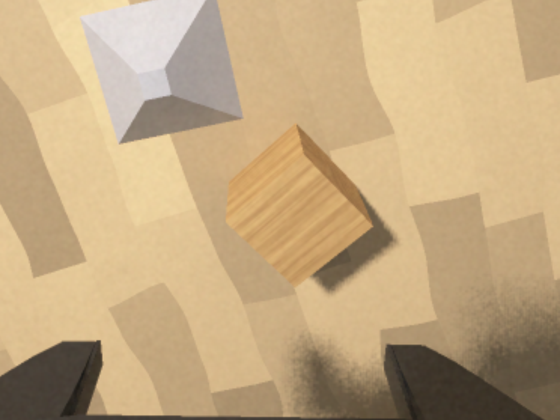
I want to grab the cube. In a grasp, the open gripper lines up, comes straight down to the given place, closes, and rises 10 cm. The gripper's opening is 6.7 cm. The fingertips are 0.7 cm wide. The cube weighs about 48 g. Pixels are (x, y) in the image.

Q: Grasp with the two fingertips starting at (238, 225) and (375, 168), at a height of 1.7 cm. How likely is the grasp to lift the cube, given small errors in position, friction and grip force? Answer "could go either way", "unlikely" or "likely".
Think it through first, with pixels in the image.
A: Way in: clear.
The fingers overlap it by 2.6 cm from their tips.
Width at the pads: 4.7 cm
Once gripped, the pads press on it about 20° from head-on.
Weight: about 48 g
Center of mass: (295, 202), 0.2 cm horizontally from the middle of where it's gripped
The pads can hold that.
Answer: likely
